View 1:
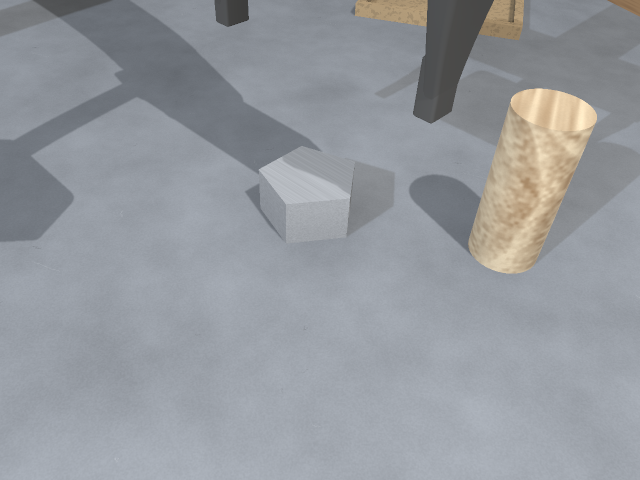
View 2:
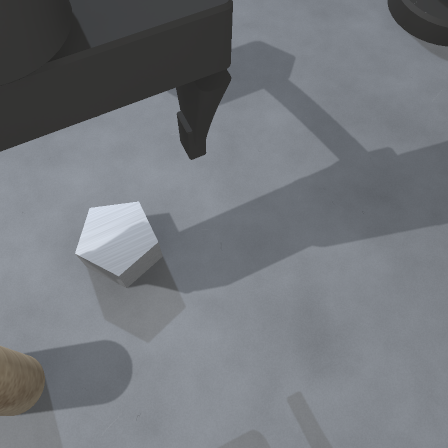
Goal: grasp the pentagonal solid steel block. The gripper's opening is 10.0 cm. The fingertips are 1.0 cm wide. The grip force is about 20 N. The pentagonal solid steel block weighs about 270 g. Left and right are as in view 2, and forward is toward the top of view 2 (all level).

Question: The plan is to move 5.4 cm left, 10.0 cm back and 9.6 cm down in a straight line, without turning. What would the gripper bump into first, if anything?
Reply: The cylinder
